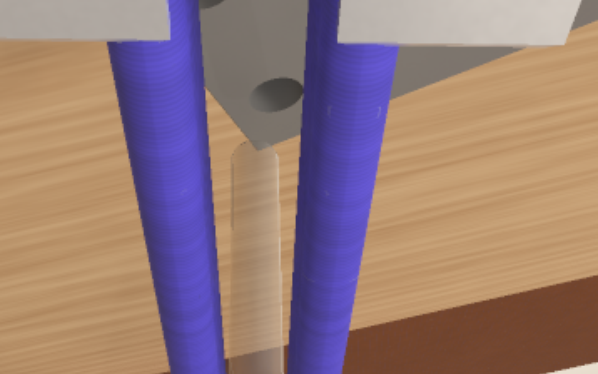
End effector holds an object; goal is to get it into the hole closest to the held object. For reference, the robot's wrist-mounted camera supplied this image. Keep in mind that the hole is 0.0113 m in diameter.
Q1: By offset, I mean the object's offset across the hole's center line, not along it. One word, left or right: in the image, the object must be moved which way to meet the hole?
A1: right
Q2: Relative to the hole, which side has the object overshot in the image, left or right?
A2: Left
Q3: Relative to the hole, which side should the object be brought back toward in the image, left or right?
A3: Right
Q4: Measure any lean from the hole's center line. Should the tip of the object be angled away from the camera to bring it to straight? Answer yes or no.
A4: no
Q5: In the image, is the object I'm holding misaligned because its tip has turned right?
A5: Yes
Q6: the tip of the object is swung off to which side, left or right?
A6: right
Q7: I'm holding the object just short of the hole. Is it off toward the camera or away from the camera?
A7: It's off away from the camera.
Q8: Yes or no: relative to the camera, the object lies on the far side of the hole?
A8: Yes
